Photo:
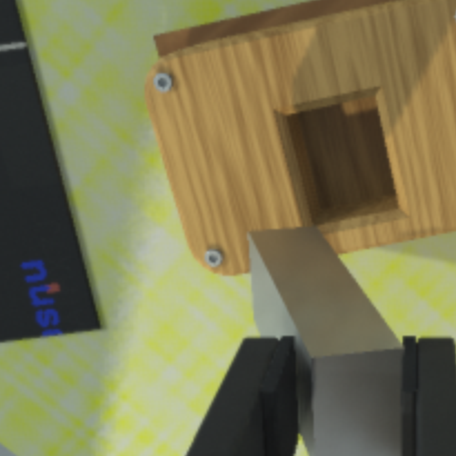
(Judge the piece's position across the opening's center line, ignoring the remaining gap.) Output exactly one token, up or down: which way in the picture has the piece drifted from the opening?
down

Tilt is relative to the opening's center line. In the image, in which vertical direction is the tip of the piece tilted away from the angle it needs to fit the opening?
Up

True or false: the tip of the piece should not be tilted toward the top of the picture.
True

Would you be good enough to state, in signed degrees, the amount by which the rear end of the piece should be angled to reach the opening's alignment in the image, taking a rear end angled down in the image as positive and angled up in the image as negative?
-3°

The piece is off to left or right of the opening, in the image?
Left

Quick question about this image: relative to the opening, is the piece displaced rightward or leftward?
It's displaced leftward.

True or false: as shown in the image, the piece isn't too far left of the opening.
False

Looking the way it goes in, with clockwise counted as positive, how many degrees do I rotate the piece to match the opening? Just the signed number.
-12

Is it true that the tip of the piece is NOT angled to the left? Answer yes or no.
no
